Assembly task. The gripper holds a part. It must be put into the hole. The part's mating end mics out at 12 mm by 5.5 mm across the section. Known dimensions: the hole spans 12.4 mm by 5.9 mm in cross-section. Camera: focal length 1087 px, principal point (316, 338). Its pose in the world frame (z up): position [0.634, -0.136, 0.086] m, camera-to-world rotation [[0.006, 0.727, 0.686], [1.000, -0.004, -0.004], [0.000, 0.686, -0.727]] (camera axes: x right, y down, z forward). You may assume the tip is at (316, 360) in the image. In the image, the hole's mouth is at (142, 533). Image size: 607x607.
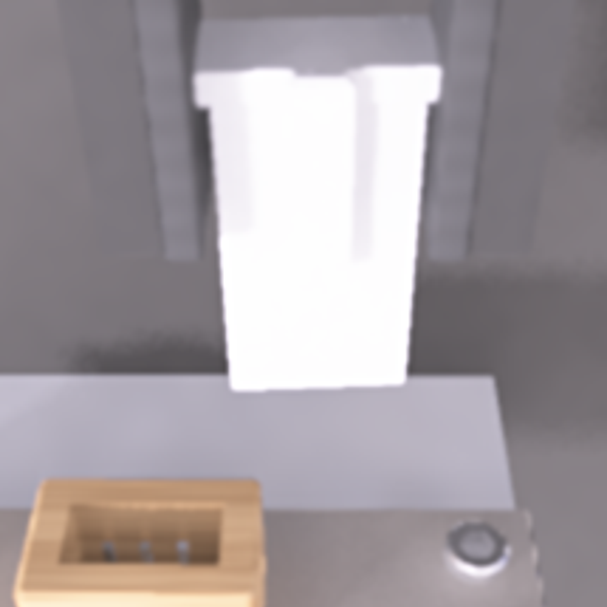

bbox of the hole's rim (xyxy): [57, 503, 223, 565]
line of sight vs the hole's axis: 37°
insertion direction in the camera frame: [0.00, 0.73, 0.69]
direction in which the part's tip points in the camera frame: [0.00, 0.72, 0.70]
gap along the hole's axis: 14.8 mm
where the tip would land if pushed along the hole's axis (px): (315, 489)
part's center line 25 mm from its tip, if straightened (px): (318, 47)
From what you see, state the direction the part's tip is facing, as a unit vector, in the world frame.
[1.00, -0.01, -0.01]
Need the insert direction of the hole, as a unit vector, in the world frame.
[1.00, -0.01, 0.00]
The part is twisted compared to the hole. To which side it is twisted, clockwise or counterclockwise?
Counterclockwise
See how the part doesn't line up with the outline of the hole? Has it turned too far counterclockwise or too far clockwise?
counterclockwise
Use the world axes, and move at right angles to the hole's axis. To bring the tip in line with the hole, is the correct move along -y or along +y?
-y
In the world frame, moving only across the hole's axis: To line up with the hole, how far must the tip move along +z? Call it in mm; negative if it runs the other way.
4.5
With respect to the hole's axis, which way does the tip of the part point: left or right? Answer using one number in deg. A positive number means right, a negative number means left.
0
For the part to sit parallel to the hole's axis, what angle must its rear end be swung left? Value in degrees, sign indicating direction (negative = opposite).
0
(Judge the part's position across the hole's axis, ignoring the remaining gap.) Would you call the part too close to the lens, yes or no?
No
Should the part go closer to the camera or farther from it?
Closer
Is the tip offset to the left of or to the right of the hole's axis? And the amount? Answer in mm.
right, 14.1 mm
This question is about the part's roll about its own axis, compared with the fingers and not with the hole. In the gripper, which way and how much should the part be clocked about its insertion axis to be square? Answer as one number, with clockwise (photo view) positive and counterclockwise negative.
3°
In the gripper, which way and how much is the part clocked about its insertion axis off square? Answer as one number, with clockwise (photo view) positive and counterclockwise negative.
-3°
